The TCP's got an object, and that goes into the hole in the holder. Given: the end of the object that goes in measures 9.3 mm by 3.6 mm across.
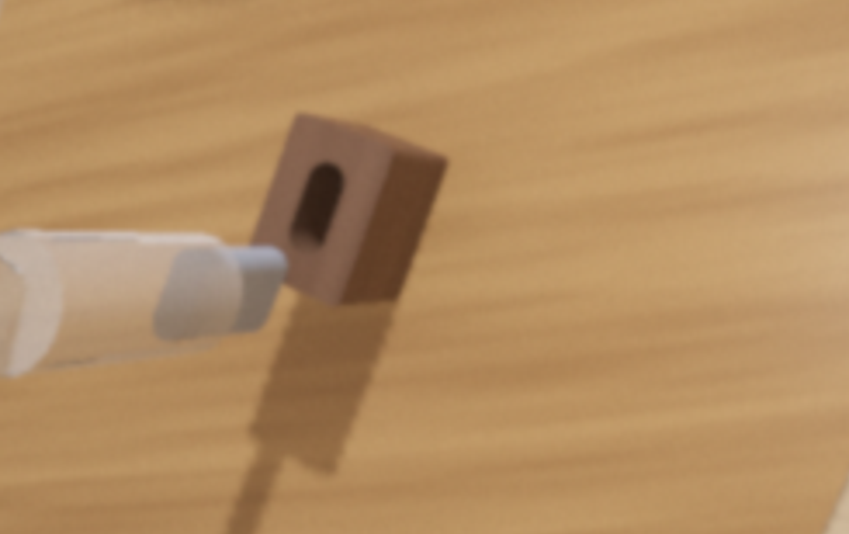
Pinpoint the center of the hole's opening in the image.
[316, 208]
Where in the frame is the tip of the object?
[264, 290]
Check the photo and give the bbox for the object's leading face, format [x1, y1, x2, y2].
[242, 252, 287, 327]
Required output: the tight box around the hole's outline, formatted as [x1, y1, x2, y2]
[288, 161, 345, 254]
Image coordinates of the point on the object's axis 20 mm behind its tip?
[168, 295]
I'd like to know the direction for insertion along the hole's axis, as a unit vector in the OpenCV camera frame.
[0.46, 0.00, 0.89]
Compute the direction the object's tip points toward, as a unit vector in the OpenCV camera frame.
[0.47, 0.00, 0.88]
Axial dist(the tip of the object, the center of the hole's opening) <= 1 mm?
Yes
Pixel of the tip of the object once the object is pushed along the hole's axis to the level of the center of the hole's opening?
[265, 290]
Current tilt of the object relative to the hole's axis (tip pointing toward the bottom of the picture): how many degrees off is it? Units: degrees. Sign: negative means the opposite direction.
0
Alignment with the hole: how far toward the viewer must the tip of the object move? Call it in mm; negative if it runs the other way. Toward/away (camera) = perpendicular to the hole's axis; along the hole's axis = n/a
5.9
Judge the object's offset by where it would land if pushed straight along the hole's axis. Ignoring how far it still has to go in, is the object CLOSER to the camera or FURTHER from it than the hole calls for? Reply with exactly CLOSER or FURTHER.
FURTHER
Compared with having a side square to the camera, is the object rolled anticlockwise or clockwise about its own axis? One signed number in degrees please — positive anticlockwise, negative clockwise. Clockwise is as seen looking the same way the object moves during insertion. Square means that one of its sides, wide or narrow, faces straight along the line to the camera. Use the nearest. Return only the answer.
-27
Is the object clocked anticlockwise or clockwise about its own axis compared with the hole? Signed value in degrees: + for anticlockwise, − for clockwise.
-2
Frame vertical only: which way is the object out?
Toward the bottom
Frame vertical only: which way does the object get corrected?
Toward the top
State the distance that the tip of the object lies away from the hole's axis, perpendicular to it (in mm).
10.4
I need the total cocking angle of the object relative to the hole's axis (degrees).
0
